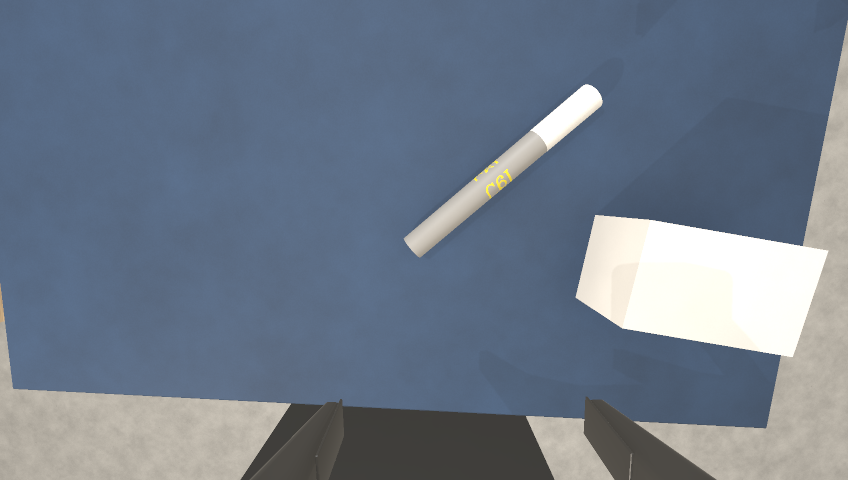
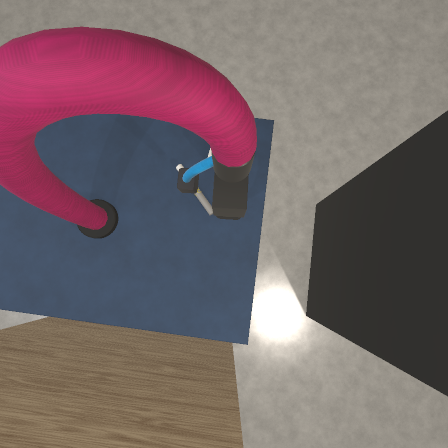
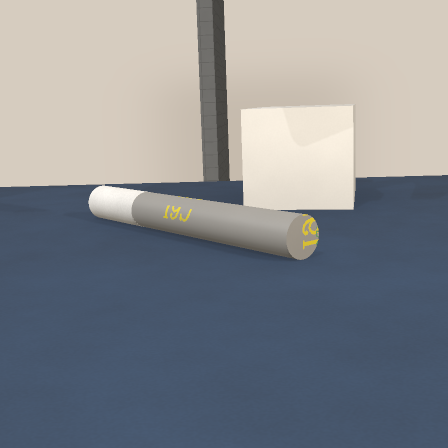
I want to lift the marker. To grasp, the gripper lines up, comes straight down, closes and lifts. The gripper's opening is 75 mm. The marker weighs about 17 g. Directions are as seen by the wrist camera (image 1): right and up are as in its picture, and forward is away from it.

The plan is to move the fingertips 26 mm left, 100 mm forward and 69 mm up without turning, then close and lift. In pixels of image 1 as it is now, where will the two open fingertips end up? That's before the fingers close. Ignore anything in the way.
(341, 218) and (461, 216)

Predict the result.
A finger hits the marker on the way in.
